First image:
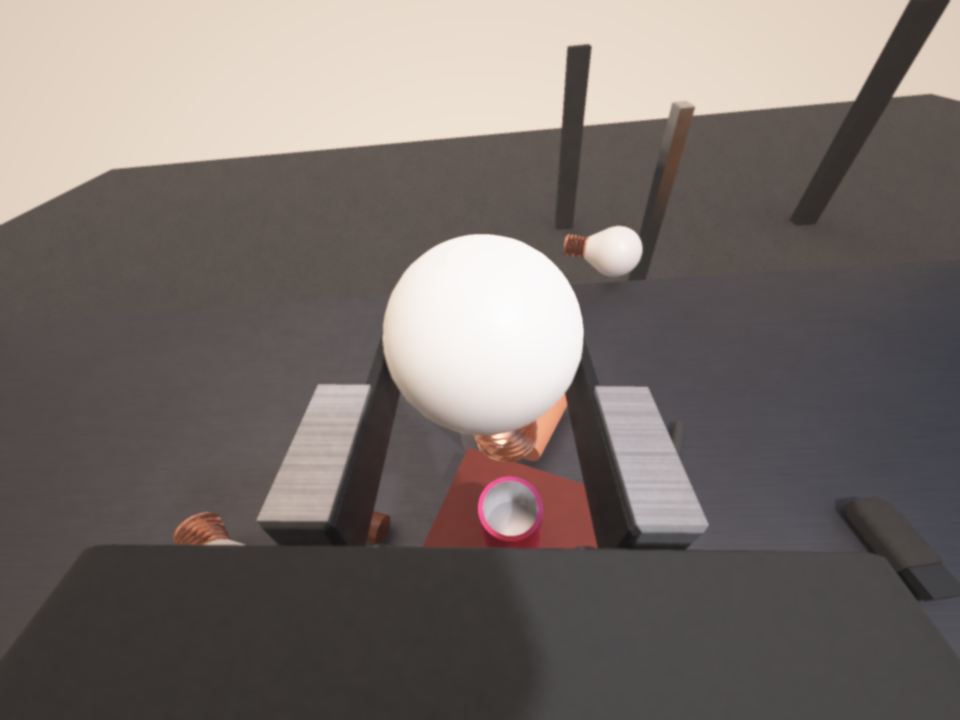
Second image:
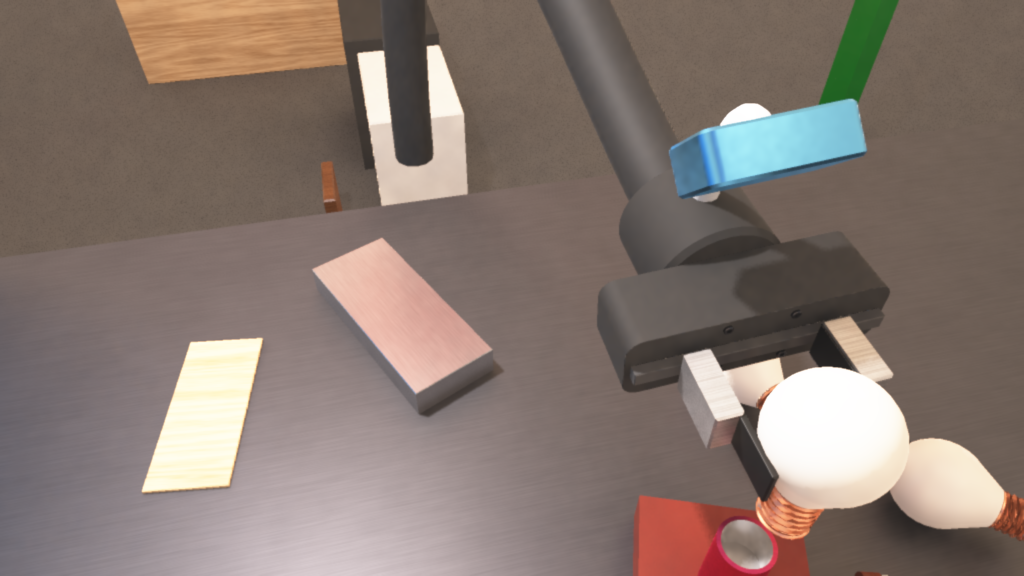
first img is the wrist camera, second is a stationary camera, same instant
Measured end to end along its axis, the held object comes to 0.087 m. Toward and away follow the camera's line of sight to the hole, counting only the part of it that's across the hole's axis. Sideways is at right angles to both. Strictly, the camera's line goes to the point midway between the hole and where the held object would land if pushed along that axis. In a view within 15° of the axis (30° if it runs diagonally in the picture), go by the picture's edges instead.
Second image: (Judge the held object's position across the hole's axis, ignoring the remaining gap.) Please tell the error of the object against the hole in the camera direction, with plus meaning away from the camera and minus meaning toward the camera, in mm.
-6.3 mm

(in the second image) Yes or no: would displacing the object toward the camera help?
No

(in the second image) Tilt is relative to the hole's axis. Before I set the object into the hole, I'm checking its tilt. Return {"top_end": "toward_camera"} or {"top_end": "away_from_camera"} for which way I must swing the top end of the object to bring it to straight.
{"top_end": "toward_camera"}

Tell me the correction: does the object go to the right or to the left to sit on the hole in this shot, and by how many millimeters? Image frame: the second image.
To the left, 7.5 millimeters

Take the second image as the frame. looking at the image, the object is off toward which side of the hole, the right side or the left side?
the right side
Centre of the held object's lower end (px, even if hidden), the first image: (507, 435)
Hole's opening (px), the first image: (510, 506)
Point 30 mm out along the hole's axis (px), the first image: (508, 479)
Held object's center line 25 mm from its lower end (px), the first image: (498, 401)
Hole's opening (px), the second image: (746, 543)
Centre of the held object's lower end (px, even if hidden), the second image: (782, 515)
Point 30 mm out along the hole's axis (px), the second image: (761, 516)
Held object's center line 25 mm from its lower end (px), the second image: (801, 484)
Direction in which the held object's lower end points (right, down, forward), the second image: [-0.09, 0.76, 0.64]
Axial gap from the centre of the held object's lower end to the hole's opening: 4.98 cm
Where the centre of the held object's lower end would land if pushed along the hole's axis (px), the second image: (755, 561)
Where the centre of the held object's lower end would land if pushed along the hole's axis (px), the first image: (510, 487)
